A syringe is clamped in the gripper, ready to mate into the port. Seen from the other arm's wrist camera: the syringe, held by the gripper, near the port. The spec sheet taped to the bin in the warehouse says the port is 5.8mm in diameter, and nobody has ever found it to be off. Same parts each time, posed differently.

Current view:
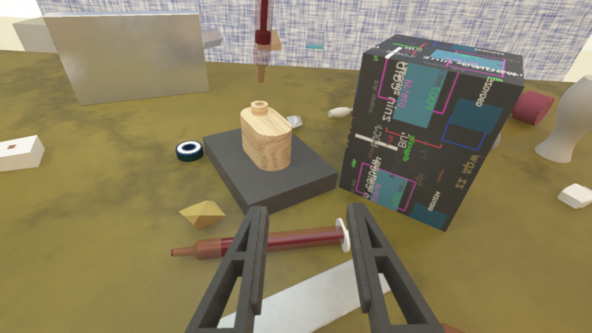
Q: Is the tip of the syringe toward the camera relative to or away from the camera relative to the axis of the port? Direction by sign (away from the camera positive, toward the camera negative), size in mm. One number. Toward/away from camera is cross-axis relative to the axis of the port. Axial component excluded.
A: 1.3

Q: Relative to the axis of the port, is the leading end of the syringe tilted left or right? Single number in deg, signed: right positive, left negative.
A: -4
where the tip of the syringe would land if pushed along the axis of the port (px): (261, 103)
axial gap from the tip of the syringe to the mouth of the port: 14.8 mm

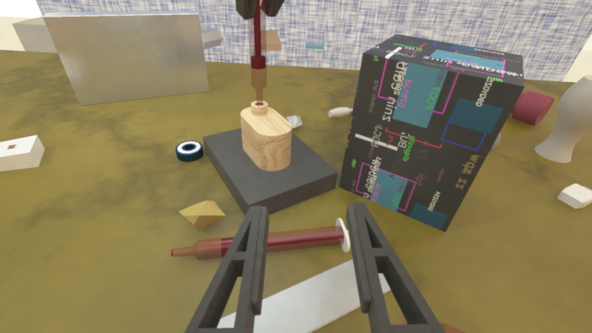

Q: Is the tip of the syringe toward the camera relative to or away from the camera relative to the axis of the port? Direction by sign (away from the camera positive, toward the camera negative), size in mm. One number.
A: -0.3

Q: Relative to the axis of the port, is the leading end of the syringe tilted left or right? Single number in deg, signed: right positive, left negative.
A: 0
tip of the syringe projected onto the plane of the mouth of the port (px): (259, 104)
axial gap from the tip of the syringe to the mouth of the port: 0.3 mm
